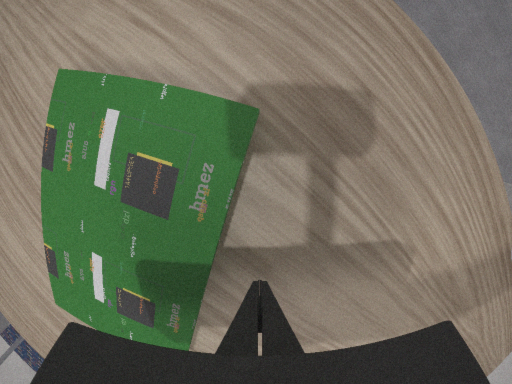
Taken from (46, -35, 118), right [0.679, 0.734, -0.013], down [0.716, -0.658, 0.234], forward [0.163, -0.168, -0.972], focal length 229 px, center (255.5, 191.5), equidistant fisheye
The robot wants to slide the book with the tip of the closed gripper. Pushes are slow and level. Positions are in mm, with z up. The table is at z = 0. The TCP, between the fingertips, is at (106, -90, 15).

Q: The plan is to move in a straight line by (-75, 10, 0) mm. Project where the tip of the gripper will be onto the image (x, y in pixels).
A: (170, 180)

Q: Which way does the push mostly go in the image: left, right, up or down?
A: up

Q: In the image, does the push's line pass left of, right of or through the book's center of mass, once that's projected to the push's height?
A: Right of it

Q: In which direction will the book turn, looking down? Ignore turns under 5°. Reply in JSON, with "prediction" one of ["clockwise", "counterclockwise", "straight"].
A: {"prediction": "counterclockwise"}
